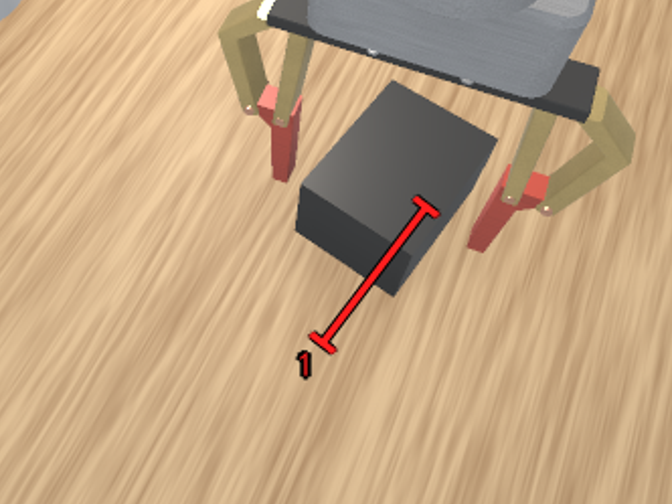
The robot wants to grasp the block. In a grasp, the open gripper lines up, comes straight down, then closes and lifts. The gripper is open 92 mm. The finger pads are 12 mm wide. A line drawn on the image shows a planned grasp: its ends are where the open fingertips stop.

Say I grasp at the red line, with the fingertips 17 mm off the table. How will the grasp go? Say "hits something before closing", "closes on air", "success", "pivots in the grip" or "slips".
hits something before closing
